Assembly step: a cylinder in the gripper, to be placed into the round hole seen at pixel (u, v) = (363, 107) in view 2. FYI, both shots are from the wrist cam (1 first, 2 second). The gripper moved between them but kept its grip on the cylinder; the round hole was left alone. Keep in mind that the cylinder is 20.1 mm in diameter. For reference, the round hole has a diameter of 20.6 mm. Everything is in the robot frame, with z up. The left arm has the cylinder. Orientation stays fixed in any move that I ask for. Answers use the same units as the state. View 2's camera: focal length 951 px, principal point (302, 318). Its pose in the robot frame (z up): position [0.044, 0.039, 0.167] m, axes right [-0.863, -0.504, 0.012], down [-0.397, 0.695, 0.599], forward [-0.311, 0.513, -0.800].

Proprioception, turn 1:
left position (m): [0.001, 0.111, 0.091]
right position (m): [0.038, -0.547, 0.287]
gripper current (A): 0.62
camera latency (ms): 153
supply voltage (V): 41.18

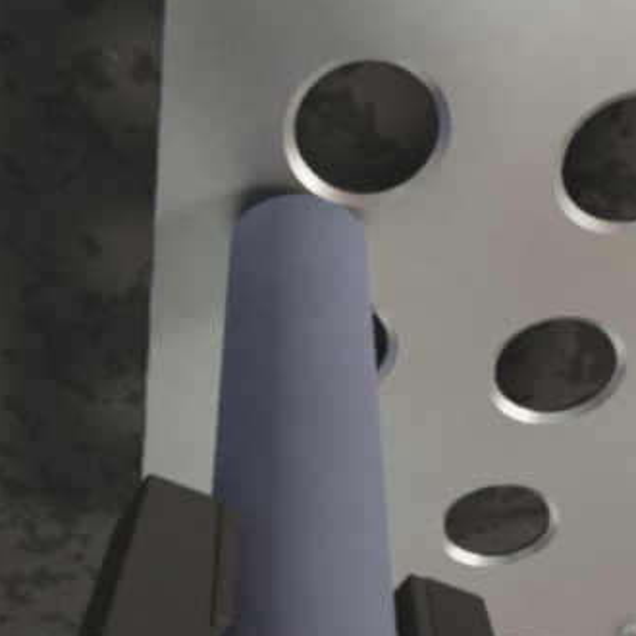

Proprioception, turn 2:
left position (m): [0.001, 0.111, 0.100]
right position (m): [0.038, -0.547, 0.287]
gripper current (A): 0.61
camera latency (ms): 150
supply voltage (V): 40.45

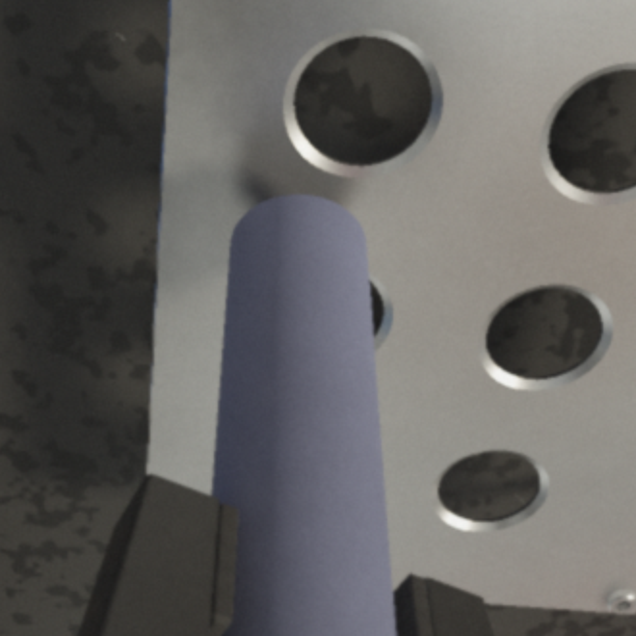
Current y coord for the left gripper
0.111

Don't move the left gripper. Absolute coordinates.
[0.001, 0.111, 0.100]

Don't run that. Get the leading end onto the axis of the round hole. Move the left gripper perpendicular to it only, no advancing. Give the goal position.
[0.001, 0.091, 0.100]

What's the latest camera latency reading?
150 ms
